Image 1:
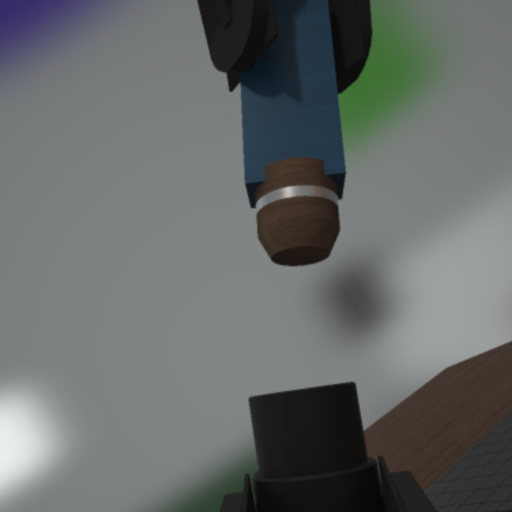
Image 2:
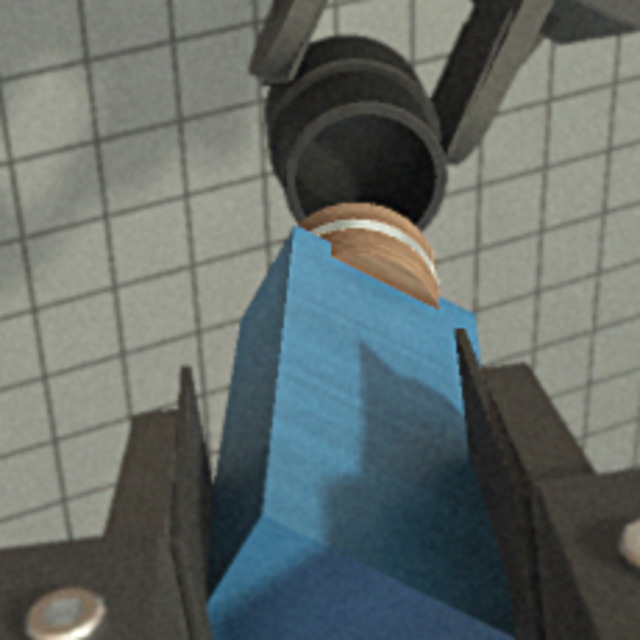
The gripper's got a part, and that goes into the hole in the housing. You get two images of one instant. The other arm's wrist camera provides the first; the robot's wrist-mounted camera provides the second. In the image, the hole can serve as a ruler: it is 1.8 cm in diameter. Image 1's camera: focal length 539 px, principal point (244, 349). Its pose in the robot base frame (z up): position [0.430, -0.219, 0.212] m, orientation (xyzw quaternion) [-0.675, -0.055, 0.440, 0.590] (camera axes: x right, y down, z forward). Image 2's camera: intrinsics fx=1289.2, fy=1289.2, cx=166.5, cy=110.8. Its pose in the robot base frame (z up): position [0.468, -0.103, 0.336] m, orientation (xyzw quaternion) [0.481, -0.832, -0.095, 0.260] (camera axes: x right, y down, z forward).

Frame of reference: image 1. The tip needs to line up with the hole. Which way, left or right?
Left

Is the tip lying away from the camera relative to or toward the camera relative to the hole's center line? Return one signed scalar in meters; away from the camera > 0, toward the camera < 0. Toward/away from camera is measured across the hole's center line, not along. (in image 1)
0.0006

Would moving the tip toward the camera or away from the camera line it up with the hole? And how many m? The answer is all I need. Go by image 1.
Toward, 0.0006 m

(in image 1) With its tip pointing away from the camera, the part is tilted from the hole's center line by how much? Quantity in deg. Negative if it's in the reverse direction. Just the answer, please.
-4.6

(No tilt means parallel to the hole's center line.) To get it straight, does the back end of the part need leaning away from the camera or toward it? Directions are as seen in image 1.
Toward the camera

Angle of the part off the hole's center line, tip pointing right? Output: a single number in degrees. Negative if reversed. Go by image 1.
-4.6

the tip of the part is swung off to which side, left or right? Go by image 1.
left
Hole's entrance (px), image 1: (301, 389)
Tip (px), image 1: (300, 256)
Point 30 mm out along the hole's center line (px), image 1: (278, 241)
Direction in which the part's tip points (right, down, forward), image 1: [0.05, 0.98, -0.17]
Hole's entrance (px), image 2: (365, 181)
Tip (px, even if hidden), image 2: (357, 255)
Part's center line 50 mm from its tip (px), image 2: (350, 555)
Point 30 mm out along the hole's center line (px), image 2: (395, 280)
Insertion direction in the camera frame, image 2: [0.04, -0.30, 0.95]
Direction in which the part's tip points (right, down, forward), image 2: [0.15, -0.33, 0.93]
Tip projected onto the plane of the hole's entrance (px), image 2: (336, 171)
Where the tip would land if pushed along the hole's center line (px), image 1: (320, 386)

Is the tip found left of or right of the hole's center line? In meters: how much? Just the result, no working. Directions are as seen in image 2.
Left, 0.0032 m

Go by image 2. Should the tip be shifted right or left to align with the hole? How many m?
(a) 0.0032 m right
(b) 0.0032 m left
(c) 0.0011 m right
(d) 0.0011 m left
a
